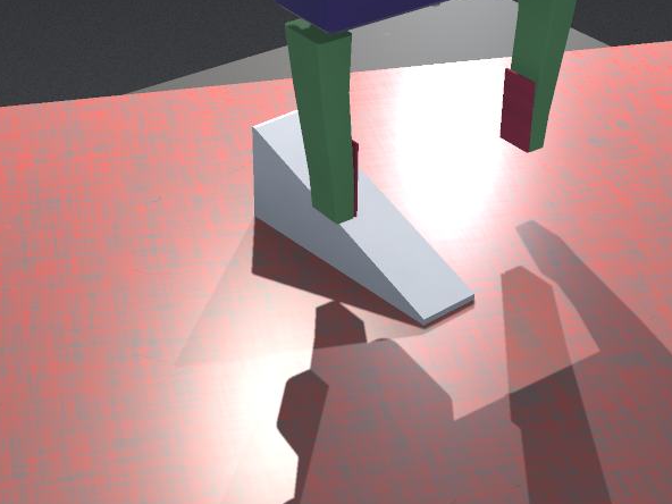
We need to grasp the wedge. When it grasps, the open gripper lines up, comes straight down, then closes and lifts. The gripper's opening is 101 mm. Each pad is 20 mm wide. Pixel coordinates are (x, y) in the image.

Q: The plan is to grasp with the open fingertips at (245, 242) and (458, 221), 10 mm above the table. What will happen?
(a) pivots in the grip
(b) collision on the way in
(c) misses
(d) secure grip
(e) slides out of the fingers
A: d
